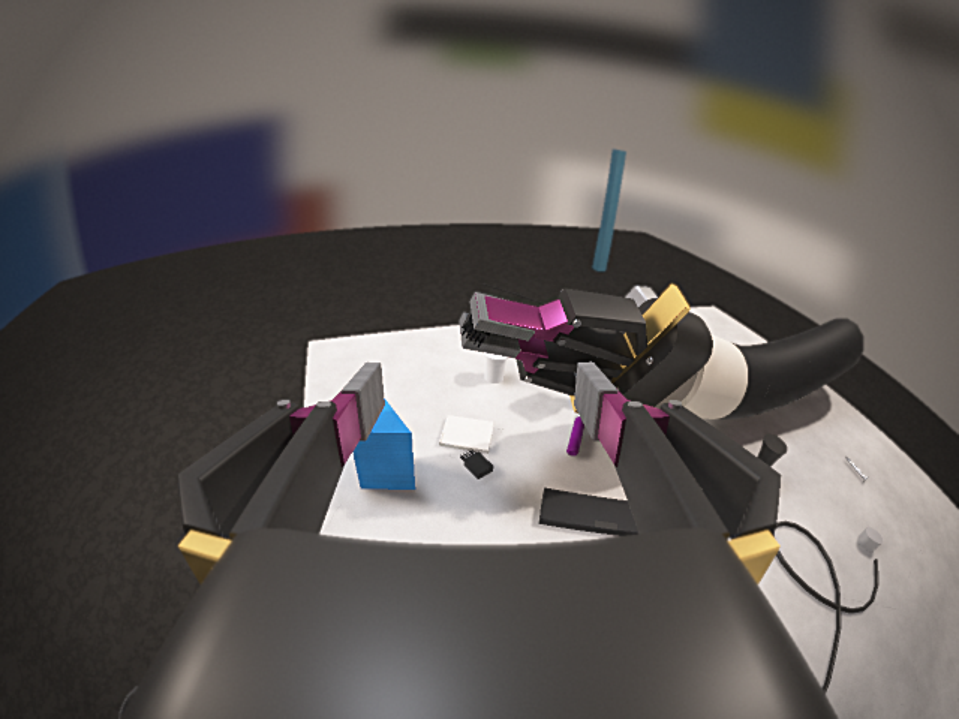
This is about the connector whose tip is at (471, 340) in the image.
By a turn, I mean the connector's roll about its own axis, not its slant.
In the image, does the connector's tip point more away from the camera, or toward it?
toward
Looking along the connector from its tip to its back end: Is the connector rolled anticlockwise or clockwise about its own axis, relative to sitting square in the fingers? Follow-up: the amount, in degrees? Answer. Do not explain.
11° clockwise
